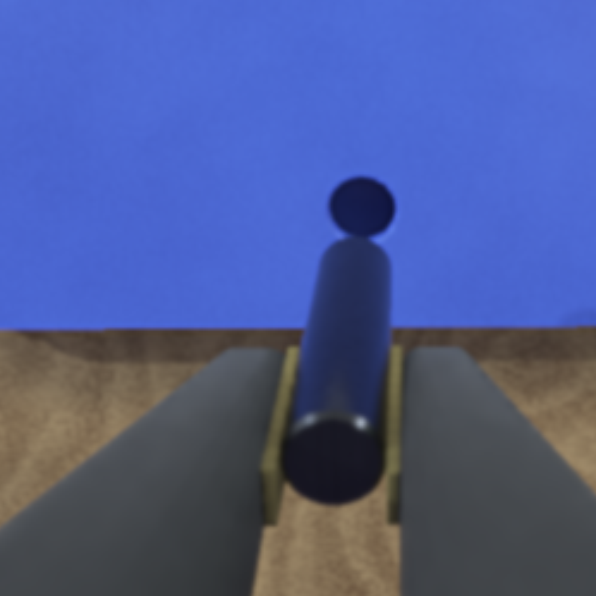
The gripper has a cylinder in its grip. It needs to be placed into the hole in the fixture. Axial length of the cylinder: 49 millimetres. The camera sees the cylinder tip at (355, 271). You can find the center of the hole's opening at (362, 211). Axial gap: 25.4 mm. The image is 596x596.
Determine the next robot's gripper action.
It's lined up and straight, so guide it straight in.
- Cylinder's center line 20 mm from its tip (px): (348, 333)
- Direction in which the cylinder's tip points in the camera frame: [-0.02, -0.39, 0.92]
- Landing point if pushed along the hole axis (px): (362, 211)
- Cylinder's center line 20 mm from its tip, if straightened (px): (348, 333)
